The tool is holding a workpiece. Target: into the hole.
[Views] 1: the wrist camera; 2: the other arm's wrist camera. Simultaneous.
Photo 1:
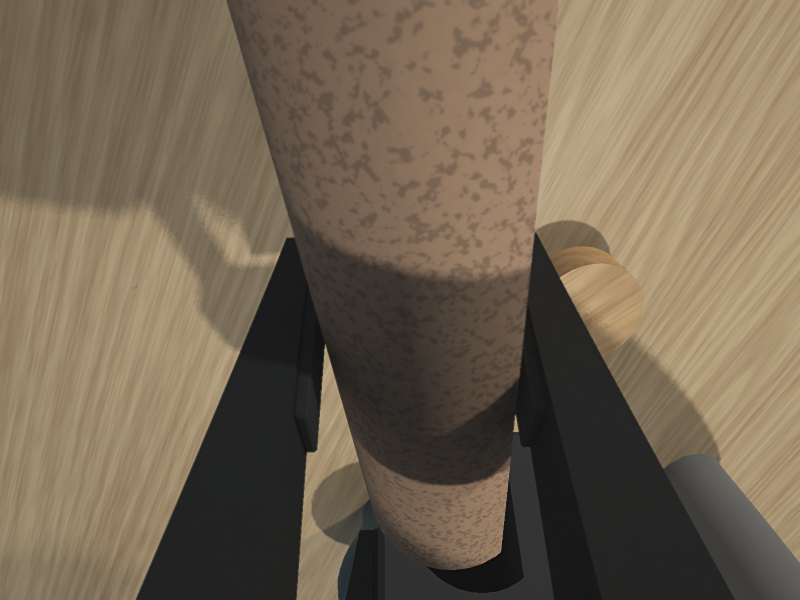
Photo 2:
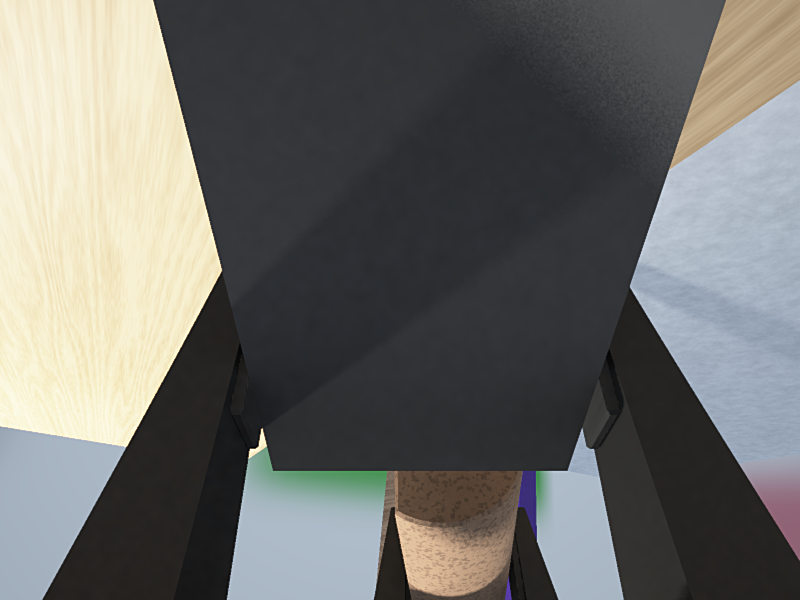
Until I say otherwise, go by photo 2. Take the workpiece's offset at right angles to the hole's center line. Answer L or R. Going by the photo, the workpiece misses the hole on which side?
R
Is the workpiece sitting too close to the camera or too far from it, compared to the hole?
Too close
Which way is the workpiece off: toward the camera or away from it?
Toward the camera, 1.0 mm.
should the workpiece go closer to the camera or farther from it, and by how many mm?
farther from the camera, 1.0 mm
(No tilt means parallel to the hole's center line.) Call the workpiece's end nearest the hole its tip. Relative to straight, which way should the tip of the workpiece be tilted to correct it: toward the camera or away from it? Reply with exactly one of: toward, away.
away
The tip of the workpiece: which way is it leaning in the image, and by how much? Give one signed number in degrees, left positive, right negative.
4°
